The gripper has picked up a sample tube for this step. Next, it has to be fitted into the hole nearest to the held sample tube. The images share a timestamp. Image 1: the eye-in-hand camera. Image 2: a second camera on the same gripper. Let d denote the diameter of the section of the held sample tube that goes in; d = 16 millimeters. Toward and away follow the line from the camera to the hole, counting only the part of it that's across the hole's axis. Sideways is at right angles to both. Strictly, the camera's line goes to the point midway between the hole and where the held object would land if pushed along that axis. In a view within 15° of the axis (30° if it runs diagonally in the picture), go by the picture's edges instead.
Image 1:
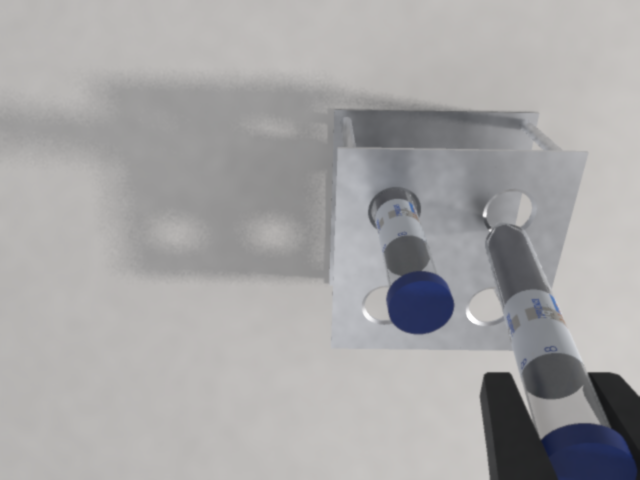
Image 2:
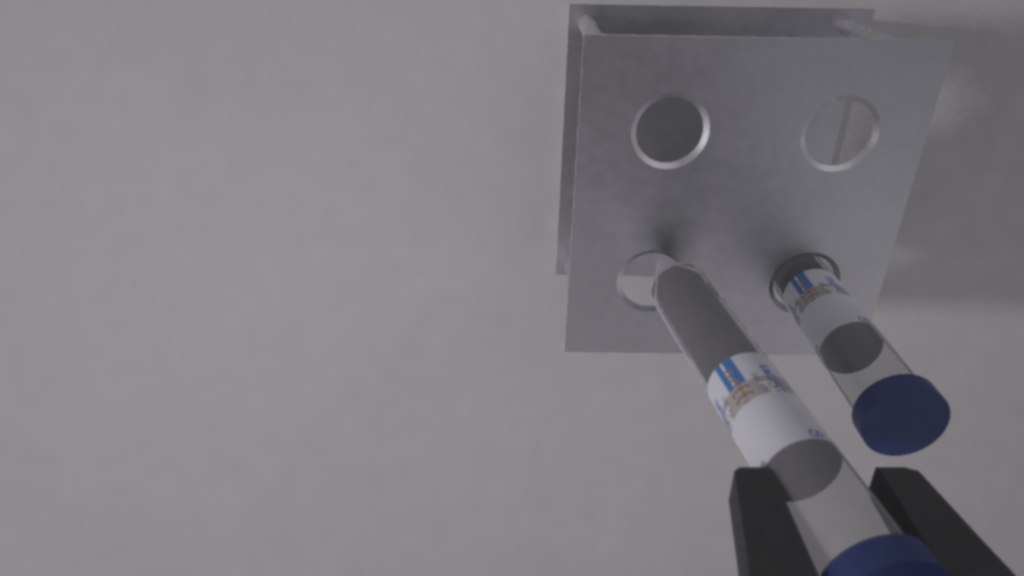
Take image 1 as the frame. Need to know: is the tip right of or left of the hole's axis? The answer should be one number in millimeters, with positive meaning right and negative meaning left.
-6
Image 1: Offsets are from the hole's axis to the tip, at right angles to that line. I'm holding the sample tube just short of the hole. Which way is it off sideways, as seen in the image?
Left.
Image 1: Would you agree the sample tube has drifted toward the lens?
No
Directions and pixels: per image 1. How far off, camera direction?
3 mm too far from the camera.
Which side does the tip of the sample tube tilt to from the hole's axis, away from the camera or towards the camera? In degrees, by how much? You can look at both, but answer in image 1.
Away, 5 degrees
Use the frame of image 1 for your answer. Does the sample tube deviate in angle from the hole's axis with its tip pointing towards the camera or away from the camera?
Away
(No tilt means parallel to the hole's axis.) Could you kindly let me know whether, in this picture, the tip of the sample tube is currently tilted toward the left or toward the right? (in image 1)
The tip is tilted toward the right.
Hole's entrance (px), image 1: (509, 213)
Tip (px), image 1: (500, 225)
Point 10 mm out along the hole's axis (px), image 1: (517, 224)
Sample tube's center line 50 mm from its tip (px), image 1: (525, 297)
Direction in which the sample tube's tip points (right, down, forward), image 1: [0.13, -0.48, 0.87]
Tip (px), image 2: (663, 265)
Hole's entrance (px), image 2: (651, 281)
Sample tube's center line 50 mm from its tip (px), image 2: (729, 363)
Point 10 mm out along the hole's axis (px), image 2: (657, 298)
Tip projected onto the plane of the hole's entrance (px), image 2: (663, 265)
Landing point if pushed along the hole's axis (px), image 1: (500, 225)
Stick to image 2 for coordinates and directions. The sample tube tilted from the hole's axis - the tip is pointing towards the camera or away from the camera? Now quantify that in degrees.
Towards, 3 degrees
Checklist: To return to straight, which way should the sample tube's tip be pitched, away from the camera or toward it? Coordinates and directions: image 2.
The tip should be pitched 3° away from the camera.
